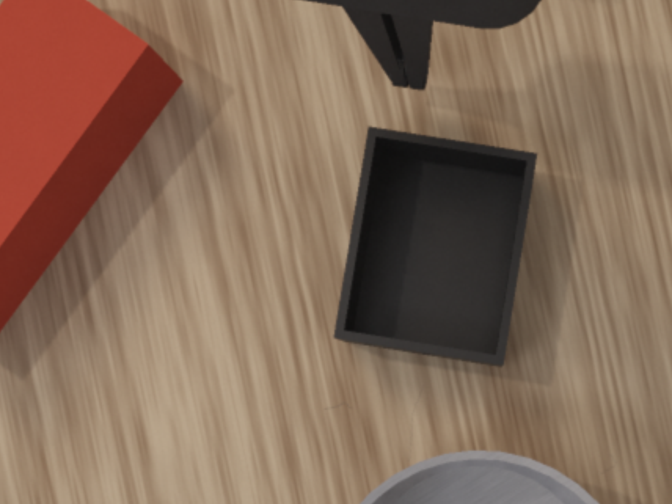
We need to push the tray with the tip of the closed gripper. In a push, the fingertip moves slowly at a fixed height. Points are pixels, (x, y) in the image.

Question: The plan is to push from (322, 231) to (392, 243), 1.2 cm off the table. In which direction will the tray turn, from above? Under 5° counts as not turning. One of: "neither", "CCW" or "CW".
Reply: neither
